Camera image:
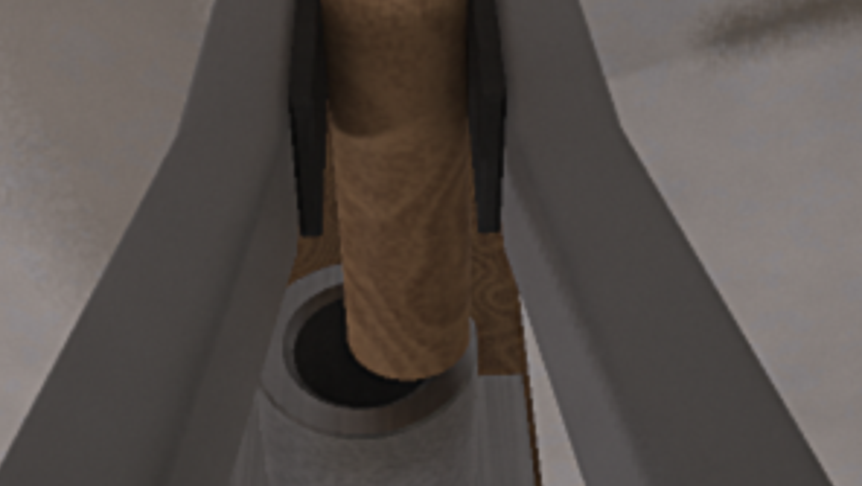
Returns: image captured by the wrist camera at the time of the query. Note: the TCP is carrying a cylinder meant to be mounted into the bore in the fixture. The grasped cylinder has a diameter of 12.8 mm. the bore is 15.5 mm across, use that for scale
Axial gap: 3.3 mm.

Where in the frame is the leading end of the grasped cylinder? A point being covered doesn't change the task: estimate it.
(409, 337)
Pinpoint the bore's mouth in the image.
(364, 341)
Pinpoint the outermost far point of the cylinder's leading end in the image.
(407, 298)
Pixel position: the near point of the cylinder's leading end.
(412, 378)
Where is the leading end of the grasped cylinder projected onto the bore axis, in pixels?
(363, 321)
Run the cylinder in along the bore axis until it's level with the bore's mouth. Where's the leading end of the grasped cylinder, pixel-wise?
(410, 357)
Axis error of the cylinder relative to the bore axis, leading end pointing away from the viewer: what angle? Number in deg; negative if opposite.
-3
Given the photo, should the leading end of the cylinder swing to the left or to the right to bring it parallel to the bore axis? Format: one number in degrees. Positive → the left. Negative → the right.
1
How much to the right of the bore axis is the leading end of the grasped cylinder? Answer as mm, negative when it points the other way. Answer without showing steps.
4.8
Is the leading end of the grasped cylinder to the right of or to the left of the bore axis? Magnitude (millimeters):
Right, 4.8 mm
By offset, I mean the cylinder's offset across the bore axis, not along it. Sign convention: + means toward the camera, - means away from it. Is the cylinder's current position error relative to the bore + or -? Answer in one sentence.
The error is +.
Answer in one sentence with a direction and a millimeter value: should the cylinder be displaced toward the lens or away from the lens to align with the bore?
It should be displaced 2.5 mm away from the lens.
